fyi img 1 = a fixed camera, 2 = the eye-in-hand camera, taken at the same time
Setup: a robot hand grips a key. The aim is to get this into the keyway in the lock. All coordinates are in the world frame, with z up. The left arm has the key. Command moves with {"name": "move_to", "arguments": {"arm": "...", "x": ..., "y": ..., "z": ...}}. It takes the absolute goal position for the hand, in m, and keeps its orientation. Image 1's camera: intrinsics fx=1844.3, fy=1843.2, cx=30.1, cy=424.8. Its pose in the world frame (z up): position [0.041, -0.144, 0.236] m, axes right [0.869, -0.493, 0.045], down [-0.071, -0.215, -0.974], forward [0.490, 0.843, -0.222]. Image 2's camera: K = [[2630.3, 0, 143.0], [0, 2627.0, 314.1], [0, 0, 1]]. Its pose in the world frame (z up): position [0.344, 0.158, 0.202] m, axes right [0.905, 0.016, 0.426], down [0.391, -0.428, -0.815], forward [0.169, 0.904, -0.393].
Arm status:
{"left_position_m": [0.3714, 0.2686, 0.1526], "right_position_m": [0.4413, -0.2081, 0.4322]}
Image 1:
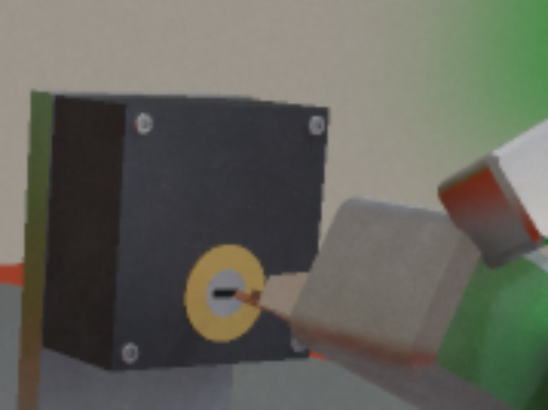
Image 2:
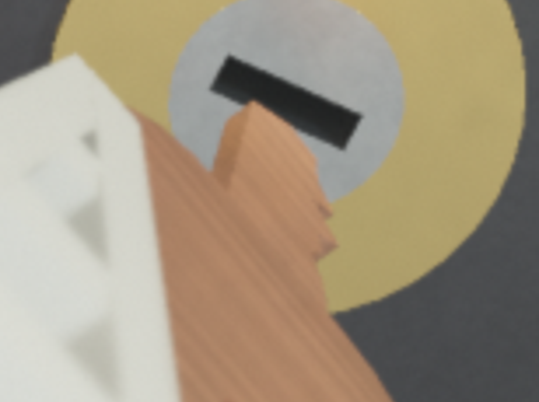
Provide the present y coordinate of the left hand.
0.2686
